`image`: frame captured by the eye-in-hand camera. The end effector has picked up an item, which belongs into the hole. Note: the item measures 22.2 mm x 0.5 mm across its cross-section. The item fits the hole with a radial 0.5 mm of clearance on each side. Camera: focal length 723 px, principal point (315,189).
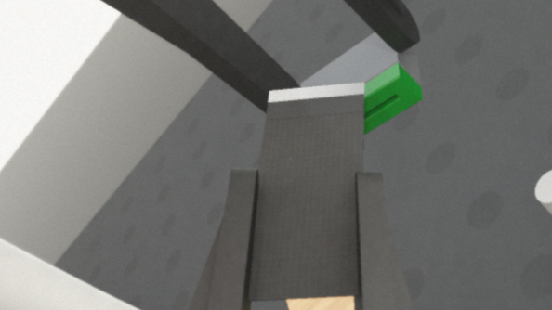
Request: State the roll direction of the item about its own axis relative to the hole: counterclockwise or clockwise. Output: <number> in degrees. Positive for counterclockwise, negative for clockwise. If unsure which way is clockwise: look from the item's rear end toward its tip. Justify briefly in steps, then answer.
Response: Across its tip, its midline runs from (272,91) to (362,83)
Matched to the hole, that would run from (283,108) to (352,64)
So it's rolled about 31° clockwise
So: -31
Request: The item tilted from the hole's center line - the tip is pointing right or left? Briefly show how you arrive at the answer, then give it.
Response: Tip at (316,87)
50 mm back along its center line: (302,261)
If it were straight, that would be at (313,256)
The difference has a component of 11.2 px left
At about 5.4 px/mm, that's 11.2 / 5.4 = 2.1 mm
Its rear end leans asin(2.1 / 50) = 2° that way, so its tip points right
So: right
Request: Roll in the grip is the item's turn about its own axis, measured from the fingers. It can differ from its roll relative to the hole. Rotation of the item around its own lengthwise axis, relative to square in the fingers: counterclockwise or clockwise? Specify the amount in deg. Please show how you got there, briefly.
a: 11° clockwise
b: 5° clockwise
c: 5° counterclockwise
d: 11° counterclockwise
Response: Across its tip, its midline runs from (272,91) to (362,83)
Square in the fingers, that would run from (271,84) to (362,90)
So it's rolled about 11° counterclockwise
So: d
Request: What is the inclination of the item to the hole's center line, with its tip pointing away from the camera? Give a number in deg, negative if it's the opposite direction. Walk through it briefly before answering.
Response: If it were straight, the item would be seen about 38° from end-on
It's seen about 40° from end-on
Its rear end leans 40 - 38 = 2° away from the camera, so its tip points toward the camera
So: -2
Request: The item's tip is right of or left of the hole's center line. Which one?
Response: left
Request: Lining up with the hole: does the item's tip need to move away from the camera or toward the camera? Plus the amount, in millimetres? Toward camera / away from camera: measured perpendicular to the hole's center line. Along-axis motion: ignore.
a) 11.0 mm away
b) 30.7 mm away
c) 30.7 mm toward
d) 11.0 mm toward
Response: a
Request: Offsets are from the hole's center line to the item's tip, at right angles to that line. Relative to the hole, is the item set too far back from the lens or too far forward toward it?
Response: Too far forward toward the lens, 11.0 mm.
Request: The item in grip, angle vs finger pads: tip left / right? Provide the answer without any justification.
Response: right
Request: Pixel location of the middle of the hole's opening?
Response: (358,121)
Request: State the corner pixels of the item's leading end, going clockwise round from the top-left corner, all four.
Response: (271,90), (362,82), (362,83), (272,92)
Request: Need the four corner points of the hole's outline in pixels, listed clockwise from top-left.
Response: (320,142), (395,95), (399,98), (324,145)
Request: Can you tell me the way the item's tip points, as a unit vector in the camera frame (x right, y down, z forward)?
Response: [0.06, -0.74, 0.67]
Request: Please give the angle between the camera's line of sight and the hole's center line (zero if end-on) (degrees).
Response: 41°
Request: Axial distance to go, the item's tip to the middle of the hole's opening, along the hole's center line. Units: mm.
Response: 0.7 mm
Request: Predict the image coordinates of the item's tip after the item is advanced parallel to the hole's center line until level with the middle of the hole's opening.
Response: (316,85)
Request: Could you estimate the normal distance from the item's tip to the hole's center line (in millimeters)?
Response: 14.8 mm
